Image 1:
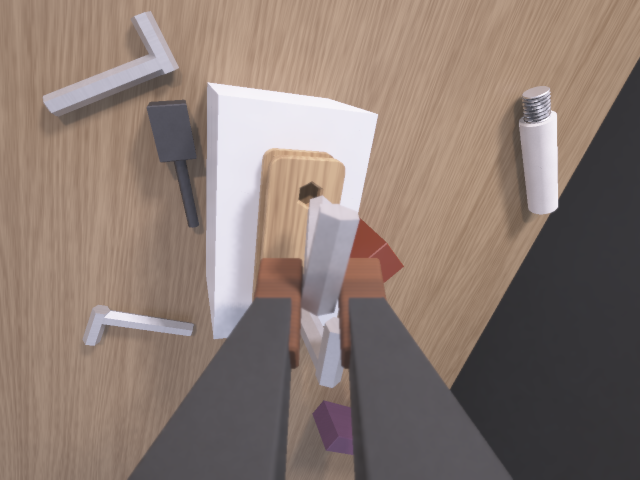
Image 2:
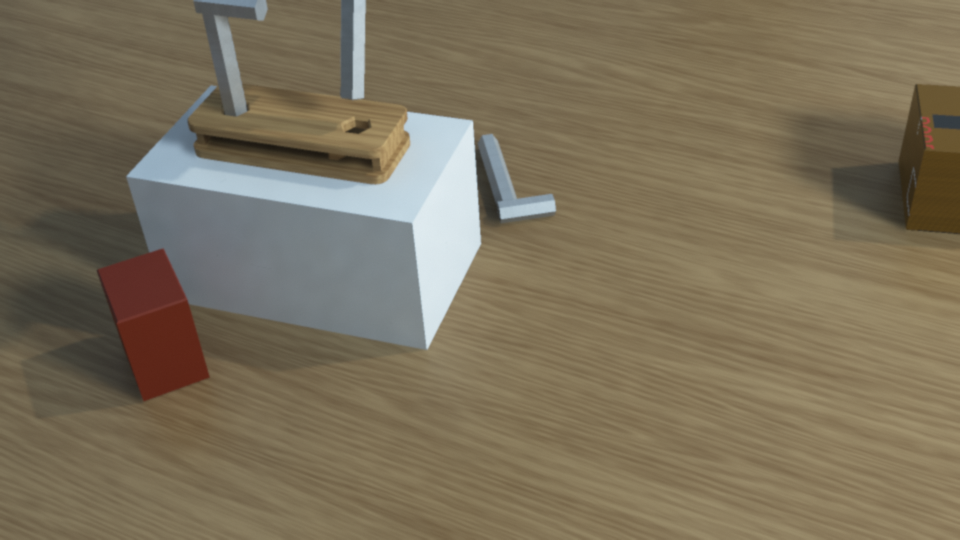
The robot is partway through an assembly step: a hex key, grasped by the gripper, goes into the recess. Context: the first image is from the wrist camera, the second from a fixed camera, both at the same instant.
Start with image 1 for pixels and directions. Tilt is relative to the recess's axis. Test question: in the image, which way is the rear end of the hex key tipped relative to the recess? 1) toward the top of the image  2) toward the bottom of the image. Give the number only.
1

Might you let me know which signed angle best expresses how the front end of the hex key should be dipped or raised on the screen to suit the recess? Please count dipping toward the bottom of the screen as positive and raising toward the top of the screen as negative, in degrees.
-3°

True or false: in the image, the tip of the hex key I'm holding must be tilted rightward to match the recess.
False

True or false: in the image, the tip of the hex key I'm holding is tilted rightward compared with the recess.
True

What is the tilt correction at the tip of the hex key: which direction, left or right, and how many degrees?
Left, 19°
